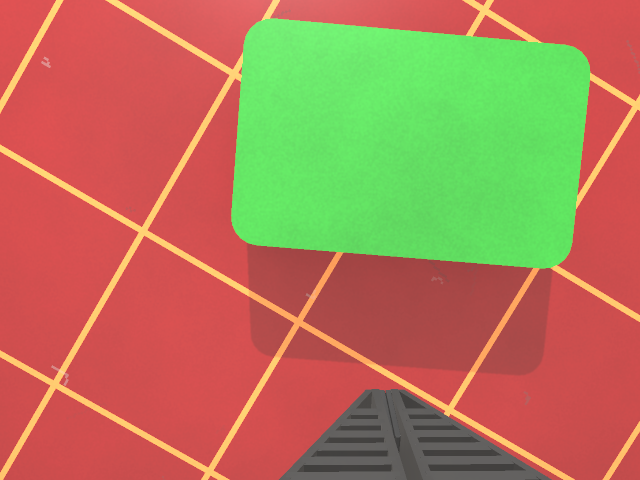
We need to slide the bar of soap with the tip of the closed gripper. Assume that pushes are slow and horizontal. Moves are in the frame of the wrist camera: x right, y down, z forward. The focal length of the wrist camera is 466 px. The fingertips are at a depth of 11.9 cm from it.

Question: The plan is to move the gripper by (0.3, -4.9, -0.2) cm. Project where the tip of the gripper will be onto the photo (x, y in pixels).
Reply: (398, 212)

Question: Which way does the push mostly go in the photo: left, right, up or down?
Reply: up

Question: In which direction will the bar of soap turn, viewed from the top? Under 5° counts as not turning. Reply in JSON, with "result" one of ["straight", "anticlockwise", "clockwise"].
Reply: {"result": "straight"}

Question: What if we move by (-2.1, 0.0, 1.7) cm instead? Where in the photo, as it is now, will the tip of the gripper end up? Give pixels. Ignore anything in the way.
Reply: (303, 385)
